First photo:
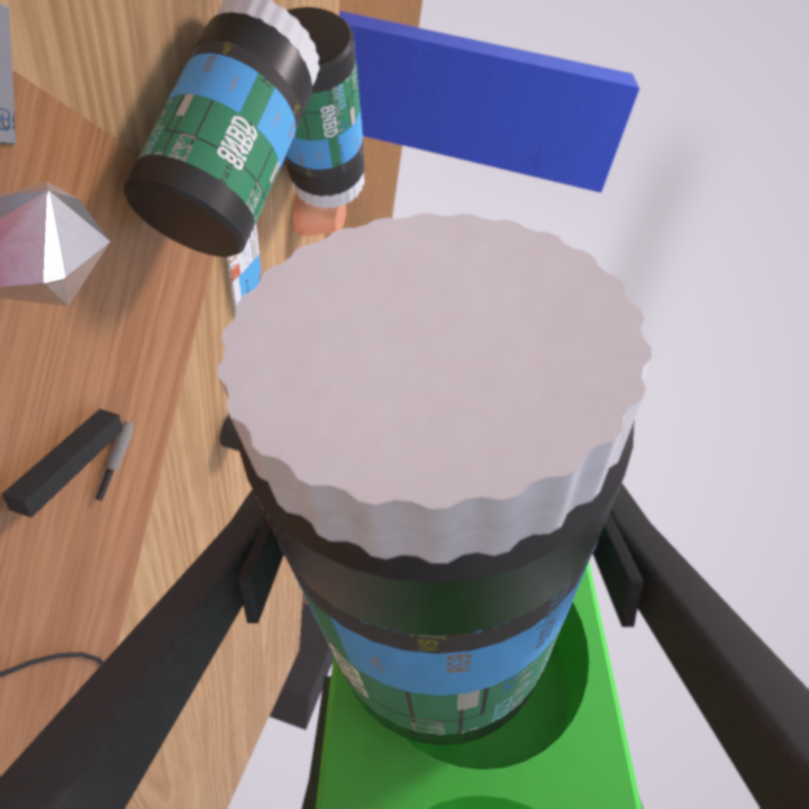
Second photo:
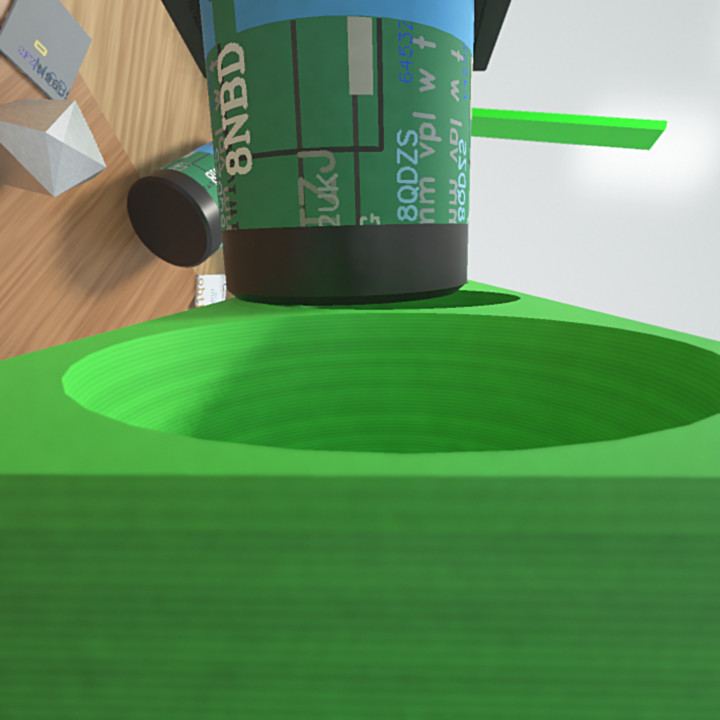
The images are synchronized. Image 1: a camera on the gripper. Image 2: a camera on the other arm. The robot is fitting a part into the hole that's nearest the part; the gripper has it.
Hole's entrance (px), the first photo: (474, 638)
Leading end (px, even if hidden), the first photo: (440, 628)
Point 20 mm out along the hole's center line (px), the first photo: (477, 608)
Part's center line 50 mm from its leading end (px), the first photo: (437, 545)
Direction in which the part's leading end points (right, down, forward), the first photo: [0.06, 0.66, 0.75]
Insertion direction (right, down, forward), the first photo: [0.04, 0.69, 0.73]
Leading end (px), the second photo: (347, 291)
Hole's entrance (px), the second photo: (386, 296)
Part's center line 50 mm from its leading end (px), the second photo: (340, 64)
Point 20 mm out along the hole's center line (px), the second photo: (385, 210)
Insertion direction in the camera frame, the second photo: [0.01, 0.98, 0.20]
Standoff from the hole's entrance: 1.3 mm
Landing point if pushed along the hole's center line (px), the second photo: (347, 296)
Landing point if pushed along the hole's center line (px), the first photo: (440, 630)

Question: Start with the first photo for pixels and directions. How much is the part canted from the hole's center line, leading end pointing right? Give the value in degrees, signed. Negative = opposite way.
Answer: 1

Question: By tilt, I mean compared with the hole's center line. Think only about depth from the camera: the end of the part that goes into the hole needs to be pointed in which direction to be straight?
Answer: Toward the camera

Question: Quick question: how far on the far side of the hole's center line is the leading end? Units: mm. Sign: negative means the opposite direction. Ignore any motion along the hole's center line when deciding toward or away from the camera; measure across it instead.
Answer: 1.3

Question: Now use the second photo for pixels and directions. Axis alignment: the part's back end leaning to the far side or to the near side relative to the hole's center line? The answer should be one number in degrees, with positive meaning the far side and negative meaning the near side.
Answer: -2
